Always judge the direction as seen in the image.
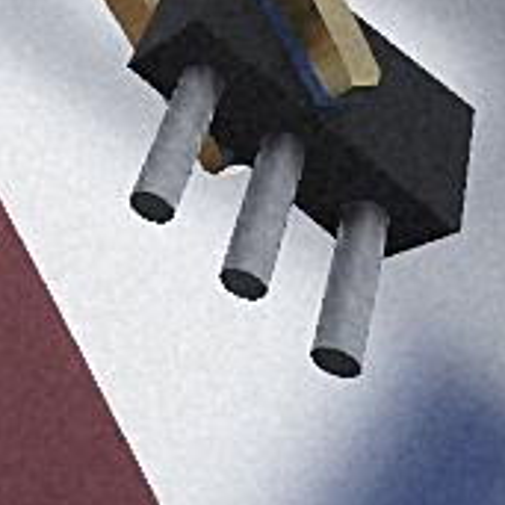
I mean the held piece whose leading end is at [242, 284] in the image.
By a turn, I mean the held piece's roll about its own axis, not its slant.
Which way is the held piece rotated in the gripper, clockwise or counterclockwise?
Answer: Clockwise

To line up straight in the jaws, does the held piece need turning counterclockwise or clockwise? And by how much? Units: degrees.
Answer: Counterclockwise, 5°
